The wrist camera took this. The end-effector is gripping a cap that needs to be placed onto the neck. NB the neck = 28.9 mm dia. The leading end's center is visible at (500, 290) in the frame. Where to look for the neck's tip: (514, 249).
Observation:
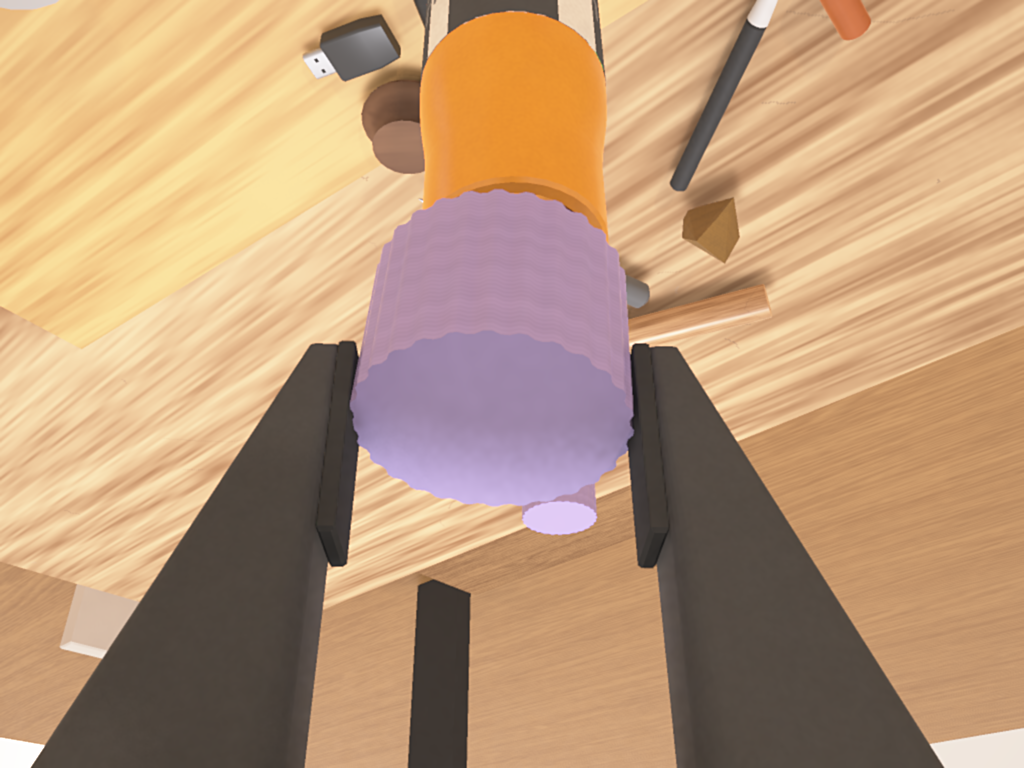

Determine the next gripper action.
Swing the cap's tail end 3° right and 6° away from the camera, pivoting on its leading end. Shift the cap 2 mm right and 5 mm away from the camera. Then slide it straight on.
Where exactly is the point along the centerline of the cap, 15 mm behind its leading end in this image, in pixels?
(495, 369)
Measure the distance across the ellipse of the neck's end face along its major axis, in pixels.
181
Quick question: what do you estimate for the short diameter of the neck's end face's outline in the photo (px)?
124
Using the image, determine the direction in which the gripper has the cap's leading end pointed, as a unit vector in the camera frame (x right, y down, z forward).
[0.04, -0.77, 0.64]
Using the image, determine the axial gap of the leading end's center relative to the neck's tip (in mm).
12
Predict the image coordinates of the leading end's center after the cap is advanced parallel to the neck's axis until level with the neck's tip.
(500, 228)
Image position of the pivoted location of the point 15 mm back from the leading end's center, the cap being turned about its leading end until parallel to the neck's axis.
(500, 377)
